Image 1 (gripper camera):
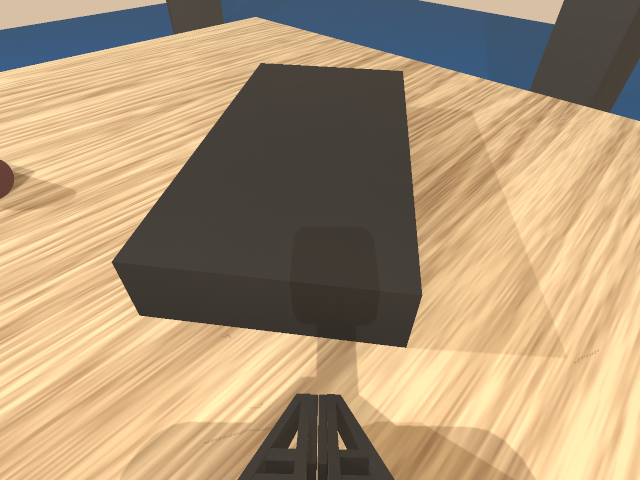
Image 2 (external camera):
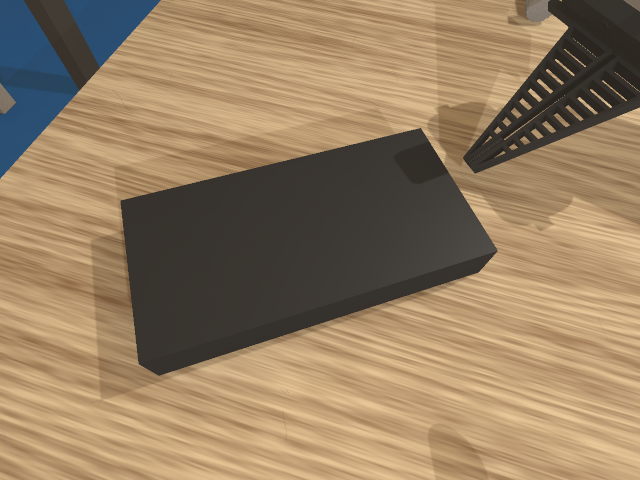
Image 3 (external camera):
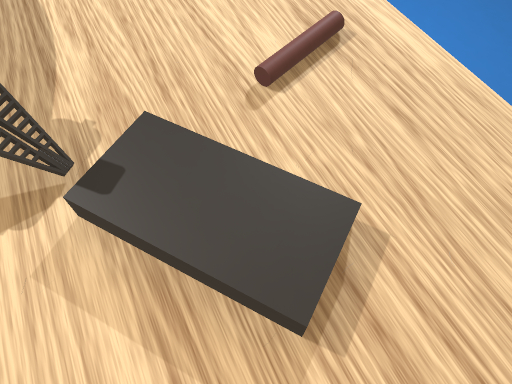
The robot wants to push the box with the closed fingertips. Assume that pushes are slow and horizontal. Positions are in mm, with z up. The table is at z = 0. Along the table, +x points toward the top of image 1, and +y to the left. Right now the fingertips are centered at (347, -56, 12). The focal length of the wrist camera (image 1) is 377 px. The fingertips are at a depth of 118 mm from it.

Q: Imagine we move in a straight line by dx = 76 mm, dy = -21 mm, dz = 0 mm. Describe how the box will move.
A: It slides, and turns counterclockwise by about 10° (seen from above).

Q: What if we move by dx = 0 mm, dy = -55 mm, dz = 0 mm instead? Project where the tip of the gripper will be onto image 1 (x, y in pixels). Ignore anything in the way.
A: (492, 406)

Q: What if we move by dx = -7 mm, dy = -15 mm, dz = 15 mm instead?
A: (373, 406)
